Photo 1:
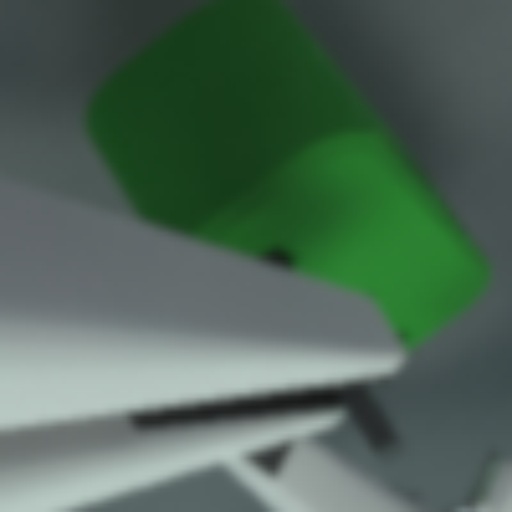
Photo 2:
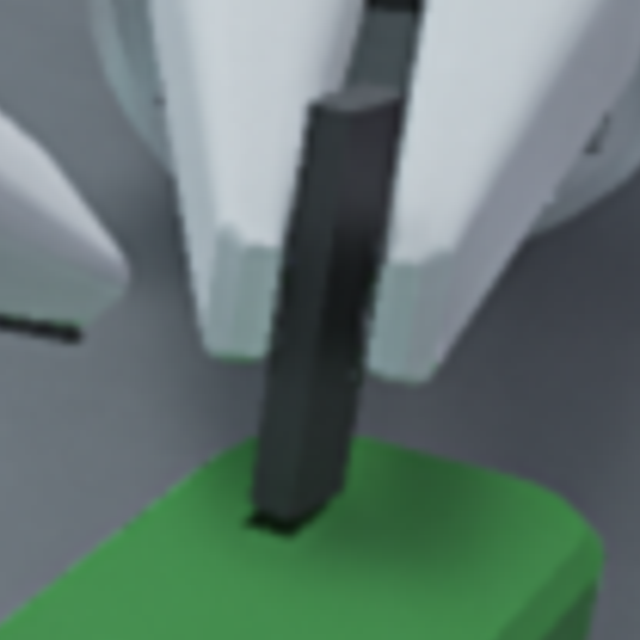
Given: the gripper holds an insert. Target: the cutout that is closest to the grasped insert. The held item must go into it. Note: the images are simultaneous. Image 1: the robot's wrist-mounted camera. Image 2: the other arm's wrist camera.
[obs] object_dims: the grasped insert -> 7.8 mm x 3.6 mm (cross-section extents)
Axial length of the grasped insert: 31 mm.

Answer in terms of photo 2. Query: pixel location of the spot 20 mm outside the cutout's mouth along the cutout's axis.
[324, 260]

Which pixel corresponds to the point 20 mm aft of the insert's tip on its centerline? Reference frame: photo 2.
[335, 244]

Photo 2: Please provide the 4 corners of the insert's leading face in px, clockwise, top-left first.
[247, 504], [304, 477], [344, 491], [289, 519]

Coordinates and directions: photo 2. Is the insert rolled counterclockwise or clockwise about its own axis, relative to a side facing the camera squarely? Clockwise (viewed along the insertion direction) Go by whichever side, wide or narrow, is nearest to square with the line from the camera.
clockwise

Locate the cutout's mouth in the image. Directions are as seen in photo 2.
[288, 512]

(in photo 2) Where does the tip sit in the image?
[296, 498]

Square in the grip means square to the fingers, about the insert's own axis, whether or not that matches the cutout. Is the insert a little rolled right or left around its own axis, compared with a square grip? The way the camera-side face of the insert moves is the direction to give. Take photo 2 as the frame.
left

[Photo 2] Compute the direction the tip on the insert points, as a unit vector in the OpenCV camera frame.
[-0.04, 0.89, 0.45]

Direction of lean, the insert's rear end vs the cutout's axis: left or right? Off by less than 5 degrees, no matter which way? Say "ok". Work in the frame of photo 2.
ok

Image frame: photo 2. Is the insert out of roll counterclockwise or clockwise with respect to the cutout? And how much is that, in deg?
Can't tell exactly from this view: probably between 20.0 degrees clockwise and 8.0 degrees counterclockwise. I'd look again from closer, or from another side.

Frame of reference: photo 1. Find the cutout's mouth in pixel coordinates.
[275, 262]

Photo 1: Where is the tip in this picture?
[272, 263]

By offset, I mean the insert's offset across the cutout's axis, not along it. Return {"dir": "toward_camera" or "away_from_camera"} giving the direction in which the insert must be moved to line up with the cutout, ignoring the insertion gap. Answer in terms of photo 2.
{"dir": "toward_camera"}

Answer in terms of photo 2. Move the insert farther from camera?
No

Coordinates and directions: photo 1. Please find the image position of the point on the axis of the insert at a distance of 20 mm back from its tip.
[348, 383]

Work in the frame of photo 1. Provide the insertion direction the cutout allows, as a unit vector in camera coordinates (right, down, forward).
[-0.54, -0.80, 0.26]

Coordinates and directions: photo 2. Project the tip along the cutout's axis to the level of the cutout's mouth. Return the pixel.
[295, 503]

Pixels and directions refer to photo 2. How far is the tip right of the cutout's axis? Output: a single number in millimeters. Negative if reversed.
0

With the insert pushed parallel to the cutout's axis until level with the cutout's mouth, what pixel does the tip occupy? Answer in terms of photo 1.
[270, 260]

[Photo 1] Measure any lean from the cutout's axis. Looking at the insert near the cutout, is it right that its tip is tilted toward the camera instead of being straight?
No

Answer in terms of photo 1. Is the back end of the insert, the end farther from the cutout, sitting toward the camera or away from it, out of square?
Toward the camera
